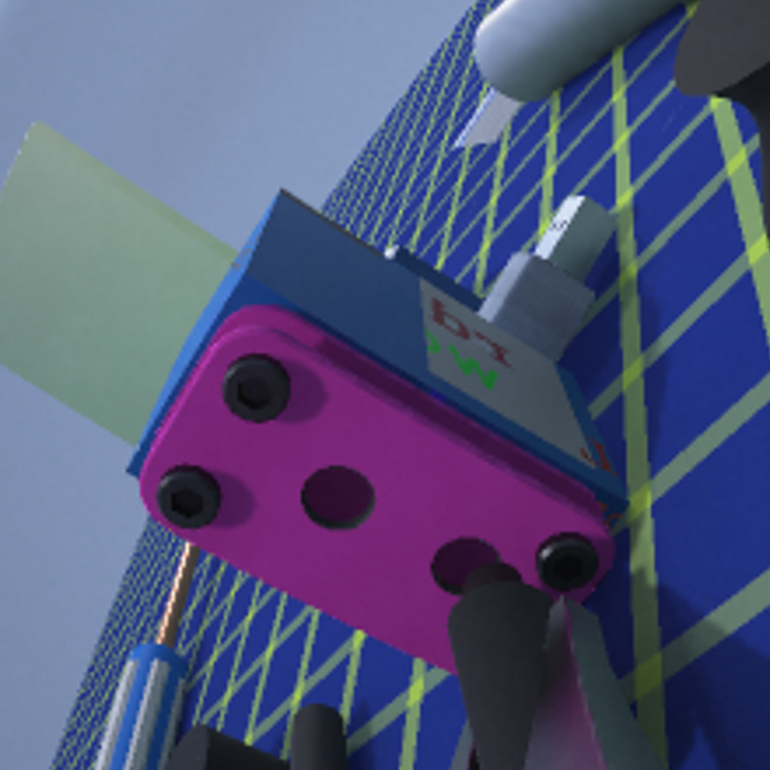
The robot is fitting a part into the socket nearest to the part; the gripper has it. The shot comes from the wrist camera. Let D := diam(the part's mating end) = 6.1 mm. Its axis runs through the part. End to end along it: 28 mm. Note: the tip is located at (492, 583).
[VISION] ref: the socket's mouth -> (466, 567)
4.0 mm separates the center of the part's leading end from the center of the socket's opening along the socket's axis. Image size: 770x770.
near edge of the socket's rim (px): (461, 540)
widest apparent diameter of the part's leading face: 59 px
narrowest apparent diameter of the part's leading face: 44 px
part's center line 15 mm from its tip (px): (523, 687)
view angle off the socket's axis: 34°
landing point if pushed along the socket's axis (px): (488, 562)
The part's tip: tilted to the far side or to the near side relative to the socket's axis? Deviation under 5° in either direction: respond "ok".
near side
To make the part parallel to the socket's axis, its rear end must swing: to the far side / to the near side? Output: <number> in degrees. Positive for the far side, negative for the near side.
-6
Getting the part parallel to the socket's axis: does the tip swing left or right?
right
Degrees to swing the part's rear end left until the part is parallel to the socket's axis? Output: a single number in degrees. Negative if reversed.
3
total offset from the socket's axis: 2.4 mm
